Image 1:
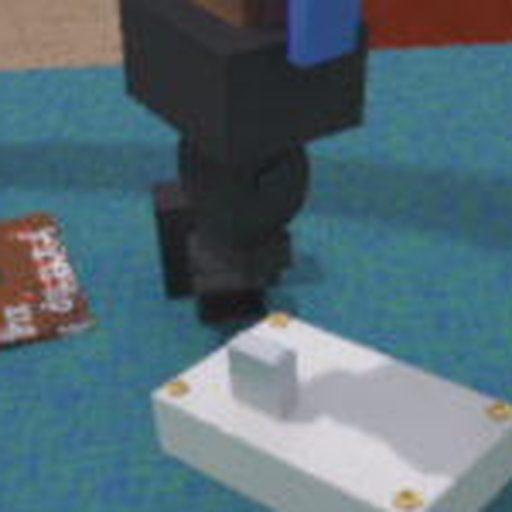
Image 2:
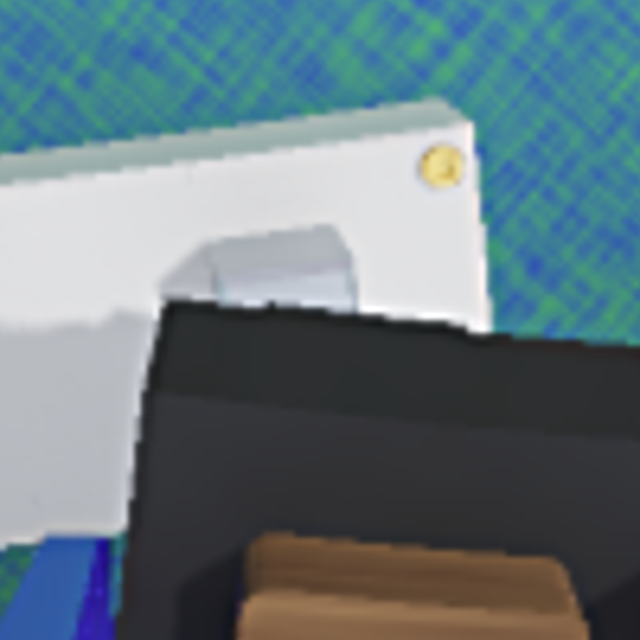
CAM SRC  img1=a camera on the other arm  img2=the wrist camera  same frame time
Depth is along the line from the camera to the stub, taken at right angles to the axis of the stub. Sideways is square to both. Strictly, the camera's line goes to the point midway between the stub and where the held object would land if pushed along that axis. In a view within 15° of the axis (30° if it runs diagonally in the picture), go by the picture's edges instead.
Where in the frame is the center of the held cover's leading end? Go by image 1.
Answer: (244, 253)

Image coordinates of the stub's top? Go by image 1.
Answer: (260, 343)

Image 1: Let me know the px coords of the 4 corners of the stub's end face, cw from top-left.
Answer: (232, 339), (246, 330), (289, 348), (274, 358)

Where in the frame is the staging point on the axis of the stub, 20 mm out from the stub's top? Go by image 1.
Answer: (254, 282)

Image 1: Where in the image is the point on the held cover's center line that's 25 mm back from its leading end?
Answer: (243, 172)

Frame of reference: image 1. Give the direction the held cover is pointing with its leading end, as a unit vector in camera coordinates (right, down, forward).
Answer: [-0.05, 0.78, 0.62]

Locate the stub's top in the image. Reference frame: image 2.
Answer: (290, 300)

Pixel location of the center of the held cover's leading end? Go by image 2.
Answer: (358, 370)

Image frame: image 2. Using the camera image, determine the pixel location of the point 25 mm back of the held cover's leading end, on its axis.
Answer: (369, 446)

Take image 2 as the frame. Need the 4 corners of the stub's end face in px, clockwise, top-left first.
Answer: (228, 287), (347, 270), (352, 313), (234, 330)

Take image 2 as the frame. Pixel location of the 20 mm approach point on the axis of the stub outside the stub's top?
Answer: (312, 347)

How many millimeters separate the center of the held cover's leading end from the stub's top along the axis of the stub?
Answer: 27.0 mm

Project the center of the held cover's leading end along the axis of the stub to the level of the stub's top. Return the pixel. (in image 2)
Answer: (324, 304)

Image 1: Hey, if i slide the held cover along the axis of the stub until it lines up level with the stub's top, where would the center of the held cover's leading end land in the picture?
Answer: (251, 336)

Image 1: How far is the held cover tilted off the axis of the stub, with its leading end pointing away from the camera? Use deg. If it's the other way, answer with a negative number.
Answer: +5.9

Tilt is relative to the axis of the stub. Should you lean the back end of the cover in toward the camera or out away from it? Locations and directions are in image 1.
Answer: away

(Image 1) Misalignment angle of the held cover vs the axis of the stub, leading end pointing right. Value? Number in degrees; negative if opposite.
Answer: -4.1

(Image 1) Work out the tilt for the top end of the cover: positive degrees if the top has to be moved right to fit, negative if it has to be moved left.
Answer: -4.1°

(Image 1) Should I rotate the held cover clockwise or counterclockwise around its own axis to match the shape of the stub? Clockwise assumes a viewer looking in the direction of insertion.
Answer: counterclockwise

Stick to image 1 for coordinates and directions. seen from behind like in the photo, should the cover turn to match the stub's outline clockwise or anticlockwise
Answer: anticlockwise

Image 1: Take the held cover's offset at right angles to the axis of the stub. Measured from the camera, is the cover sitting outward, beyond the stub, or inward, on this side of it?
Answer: Outward
